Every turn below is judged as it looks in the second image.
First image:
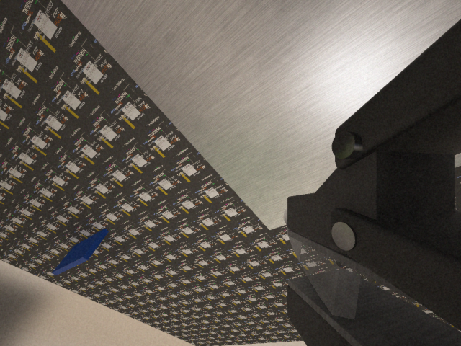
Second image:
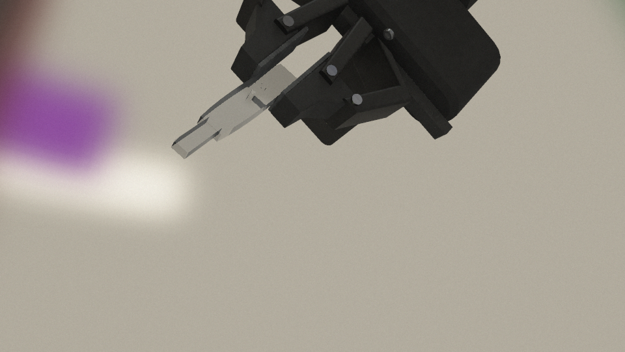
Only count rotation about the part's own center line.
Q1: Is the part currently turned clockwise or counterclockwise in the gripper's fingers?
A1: Counterclockwise
